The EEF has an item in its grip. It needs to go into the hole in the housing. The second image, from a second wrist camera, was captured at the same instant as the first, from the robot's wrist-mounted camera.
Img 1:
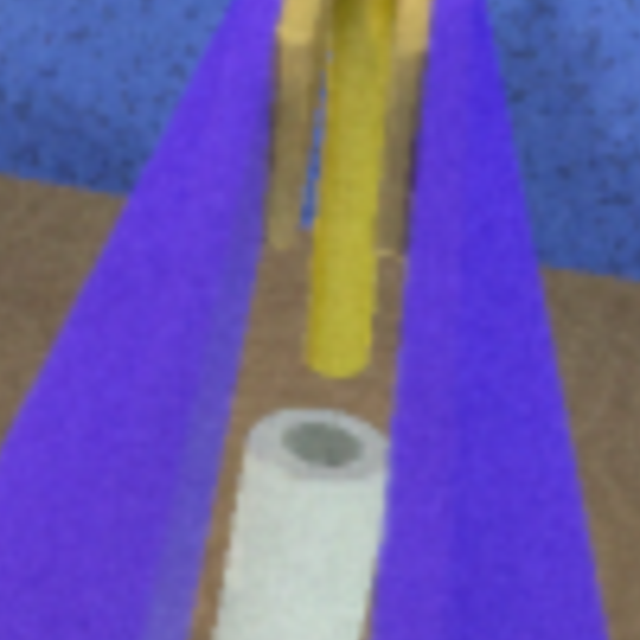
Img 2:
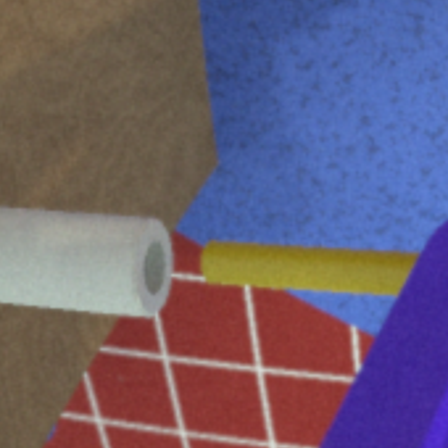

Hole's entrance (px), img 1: [322, 444]
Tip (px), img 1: [335, 358]
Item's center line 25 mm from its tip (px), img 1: [362, 60]
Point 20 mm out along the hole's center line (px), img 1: [365, 205]
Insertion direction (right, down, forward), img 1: [-0.15, 0.95, 0.28]
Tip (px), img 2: [211, 261]
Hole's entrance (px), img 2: [154, 267]
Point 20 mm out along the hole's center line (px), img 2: [321, 279]
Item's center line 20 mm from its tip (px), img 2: [375, 272]
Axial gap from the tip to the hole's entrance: 6 mm
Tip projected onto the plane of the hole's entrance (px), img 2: [160, 257]
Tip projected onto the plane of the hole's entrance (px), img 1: [322, 431]

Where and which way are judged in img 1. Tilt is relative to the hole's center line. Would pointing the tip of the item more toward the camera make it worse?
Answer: No

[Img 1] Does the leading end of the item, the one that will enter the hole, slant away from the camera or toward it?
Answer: away

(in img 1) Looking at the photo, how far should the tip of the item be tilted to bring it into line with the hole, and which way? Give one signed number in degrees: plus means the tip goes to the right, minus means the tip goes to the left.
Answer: -4°

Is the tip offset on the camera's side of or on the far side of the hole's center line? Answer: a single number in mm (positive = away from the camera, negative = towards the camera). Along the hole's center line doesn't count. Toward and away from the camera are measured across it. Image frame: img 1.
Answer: +2

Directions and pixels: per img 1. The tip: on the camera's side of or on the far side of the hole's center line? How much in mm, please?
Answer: Far side, 2 mm
